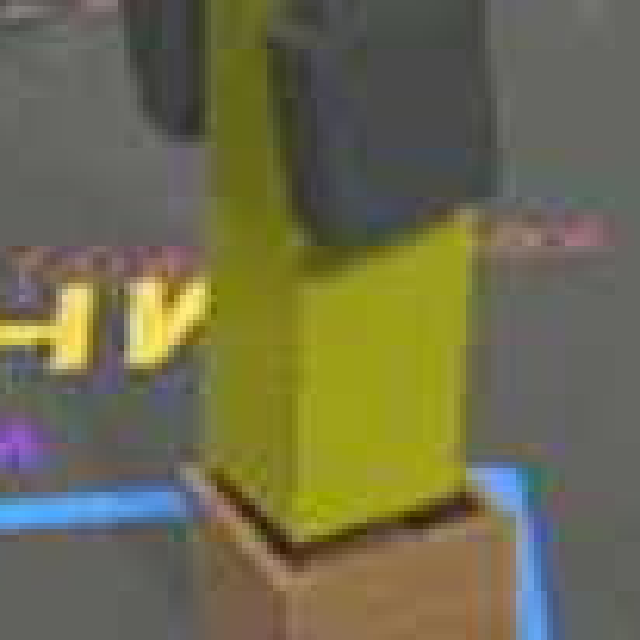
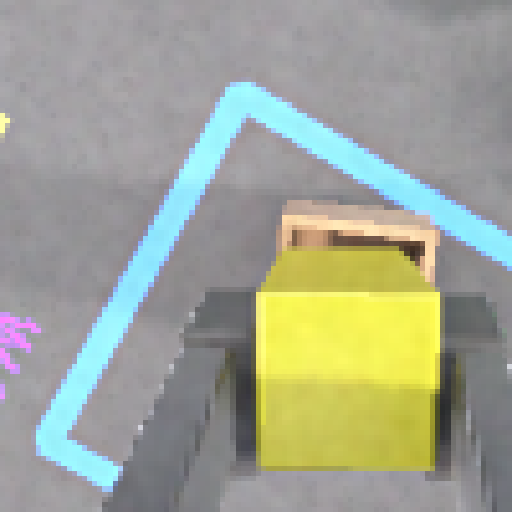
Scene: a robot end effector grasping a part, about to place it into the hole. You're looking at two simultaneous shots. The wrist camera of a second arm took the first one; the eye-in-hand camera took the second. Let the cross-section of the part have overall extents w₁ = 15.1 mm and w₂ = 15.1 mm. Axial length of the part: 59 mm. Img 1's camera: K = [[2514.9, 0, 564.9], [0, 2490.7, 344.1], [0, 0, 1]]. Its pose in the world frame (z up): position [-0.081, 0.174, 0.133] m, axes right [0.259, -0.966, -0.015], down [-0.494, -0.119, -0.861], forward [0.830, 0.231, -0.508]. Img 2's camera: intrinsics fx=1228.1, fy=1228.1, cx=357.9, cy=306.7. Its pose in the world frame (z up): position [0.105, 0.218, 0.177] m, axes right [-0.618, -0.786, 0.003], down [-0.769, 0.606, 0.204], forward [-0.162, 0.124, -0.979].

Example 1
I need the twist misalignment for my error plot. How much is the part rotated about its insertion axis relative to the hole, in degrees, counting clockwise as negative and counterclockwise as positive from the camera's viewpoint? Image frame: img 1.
5°
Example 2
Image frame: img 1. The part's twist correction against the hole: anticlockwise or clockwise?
The twist correction is clockwise.
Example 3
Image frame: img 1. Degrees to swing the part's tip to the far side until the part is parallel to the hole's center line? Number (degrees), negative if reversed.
2
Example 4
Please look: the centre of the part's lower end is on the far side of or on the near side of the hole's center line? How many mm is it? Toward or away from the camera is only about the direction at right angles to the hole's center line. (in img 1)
1 mm to the far side
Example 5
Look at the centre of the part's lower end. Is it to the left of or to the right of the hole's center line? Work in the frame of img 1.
left
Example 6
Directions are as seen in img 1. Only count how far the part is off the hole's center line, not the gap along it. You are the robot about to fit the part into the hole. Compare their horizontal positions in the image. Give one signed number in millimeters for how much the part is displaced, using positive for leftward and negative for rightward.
+1 mm
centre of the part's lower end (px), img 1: (328, 478)
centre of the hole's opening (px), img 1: (344, 492)
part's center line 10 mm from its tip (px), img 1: (331, 373)
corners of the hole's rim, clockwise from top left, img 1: (203, 473), (391, 415), (489, 511), (293, 577)
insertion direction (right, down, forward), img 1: [0.02, 0.86, 0.51]
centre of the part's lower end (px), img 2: (340, 305)
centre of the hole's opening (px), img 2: (351, 299)
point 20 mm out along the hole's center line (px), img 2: (351, 333)
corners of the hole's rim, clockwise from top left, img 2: (292, 226), (425, 241), (409, 370), (278, 356)
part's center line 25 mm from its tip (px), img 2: (343, 330)
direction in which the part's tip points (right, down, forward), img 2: [-0.02, -0.11, 0.99]
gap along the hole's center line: 1 mm
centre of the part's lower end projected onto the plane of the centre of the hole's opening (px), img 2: (341, 303)
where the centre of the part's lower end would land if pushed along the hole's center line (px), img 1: (329, 487)
